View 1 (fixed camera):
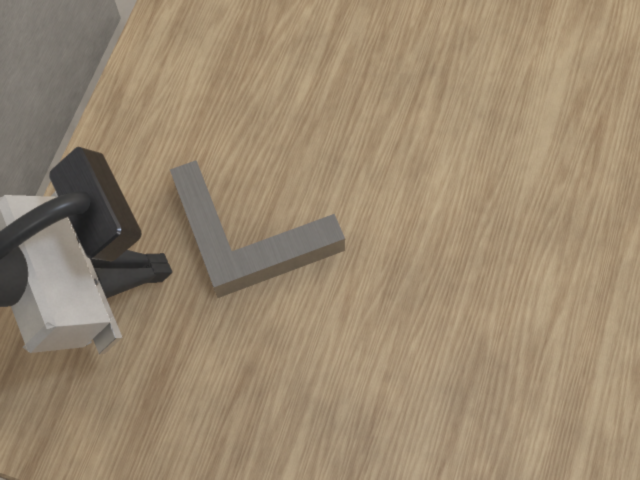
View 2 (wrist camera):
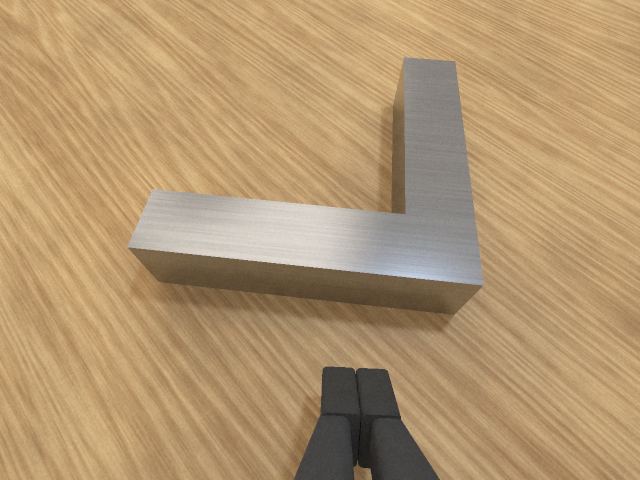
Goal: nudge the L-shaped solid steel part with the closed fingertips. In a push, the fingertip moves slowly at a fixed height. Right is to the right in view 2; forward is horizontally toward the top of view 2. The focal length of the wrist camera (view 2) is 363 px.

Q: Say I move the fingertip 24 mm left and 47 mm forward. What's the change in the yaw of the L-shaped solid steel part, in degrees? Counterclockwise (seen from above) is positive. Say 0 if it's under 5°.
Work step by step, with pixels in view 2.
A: The push goes from [353, 391] to [274, 239].
In view 2, it goes mostly up.
The center of mass is at [364, 203].
The push's line passes left of the center of mass.
Pushing up, left of the center of mass, turns it clockwise.
Answer: -17

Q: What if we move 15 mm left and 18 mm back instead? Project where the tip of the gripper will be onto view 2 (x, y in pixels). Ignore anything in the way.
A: [295, 471]

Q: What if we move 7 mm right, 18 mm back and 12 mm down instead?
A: [378, 470]

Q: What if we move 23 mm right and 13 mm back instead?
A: [446, 445]

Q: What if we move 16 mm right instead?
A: [413, 391]
